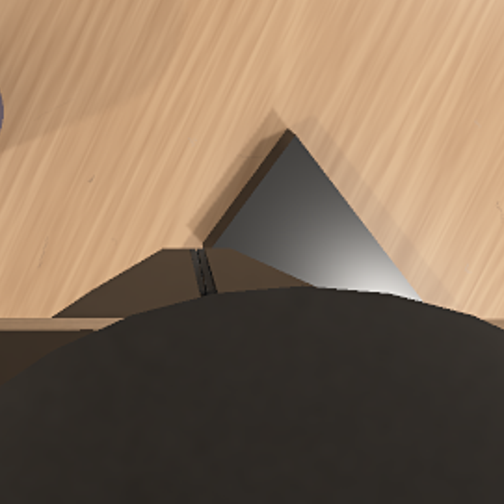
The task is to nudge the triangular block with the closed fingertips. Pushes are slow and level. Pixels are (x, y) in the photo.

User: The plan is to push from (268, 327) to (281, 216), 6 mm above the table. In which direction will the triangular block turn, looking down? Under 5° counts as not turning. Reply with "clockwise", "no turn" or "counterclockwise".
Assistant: clockwise
